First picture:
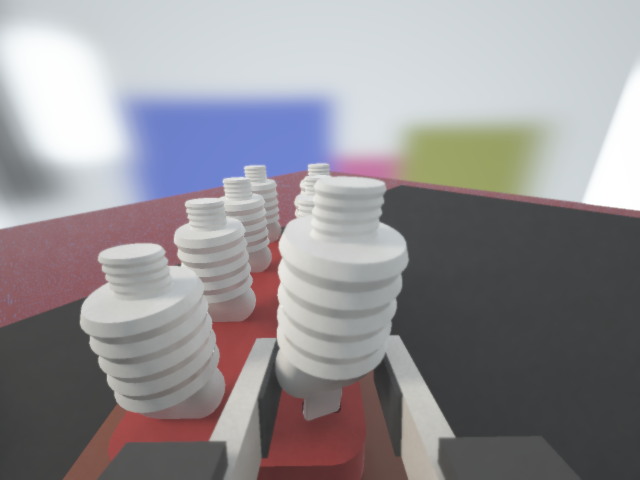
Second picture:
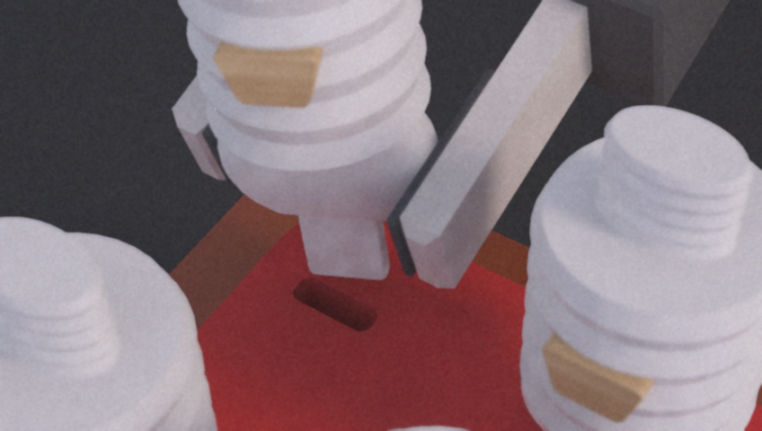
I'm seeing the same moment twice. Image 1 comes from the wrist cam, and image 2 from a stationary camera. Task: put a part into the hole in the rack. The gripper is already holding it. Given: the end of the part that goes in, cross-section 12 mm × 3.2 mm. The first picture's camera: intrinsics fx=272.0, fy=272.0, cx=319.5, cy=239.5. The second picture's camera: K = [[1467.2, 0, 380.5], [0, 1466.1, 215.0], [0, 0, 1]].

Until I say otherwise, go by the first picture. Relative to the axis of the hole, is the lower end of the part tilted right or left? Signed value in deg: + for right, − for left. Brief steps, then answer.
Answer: Lower end at [321, 411]
50 mm back along its center line: [338, 283]
If it were straight, that would be at [316, 280]
The difference has a component of 21.7 px right
At about 3.97 px/mm, that's 21.7 / 3.97 = 5.5 mm
Its back end leans asin(5.5 / 50) = 6° that way, so its lower end points left
=> -6
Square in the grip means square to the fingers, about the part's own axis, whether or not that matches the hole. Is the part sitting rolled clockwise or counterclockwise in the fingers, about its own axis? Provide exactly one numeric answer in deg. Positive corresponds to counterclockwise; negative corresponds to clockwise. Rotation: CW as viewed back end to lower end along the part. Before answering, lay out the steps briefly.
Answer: Across its lower end, its midline runs from [304, 416] to [337, 406]
Square in the fingers, that would run from [303, 410] to [338, 412]
So it's rolled about 21° counterclockwise
=> 21
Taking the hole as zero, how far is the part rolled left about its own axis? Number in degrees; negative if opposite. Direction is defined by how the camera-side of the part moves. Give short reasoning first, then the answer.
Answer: Across its lower end, its midline runs from [304, 416] to [337, 406]
Matched to the hole, that would run from [303, 410] to [338, 412]
So it's rolled about 21° right
=> -21
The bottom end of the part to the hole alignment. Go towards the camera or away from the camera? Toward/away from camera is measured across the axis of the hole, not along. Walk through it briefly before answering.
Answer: The first picture: lower end at [321, 411], hole at [321, 406]
The second picture: lower end at [349, 269], hole at [335, 303]
Let g be the gap along the axis, d the offset away from the first picture's camera, and s the offset to the right in the first picture
s ≈ -0.1 mm
In the first picture it looks -1.4 mm out along the axis: 0.57 g + 0.82 d = -1.4
In the second picture it looks 4.9 mm out along the axis: 0.61 g - 0.64 d + 0.47 s = 4.9
Solving: g = 3.7 mm, d = -4.2 mm
=> away
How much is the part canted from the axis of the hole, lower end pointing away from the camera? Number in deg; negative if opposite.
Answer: 2
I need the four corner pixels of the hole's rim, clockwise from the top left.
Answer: [301, 400], [340, 399], [341, 412], [301, 413]
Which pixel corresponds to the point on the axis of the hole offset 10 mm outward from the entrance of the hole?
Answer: [320, 386]
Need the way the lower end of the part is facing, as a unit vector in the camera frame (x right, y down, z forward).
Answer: [-0.08, 0.90, 0.42]
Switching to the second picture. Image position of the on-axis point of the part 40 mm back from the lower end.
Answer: [311, 59]
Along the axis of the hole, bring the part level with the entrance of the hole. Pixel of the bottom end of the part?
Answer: [350, 284]
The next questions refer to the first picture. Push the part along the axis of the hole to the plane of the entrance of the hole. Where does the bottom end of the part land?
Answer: [321, 418]
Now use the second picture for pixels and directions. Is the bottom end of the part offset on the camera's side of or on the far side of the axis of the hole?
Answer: far side
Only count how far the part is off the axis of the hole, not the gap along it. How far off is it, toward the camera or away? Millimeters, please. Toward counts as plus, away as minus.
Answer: -3.4 mm
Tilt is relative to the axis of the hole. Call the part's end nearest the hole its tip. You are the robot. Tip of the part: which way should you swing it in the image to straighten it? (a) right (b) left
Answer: b
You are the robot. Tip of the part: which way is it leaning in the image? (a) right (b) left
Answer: a
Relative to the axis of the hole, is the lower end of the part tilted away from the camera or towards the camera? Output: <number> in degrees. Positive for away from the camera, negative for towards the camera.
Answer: -5
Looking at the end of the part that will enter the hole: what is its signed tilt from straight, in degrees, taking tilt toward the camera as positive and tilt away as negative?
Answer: 5°
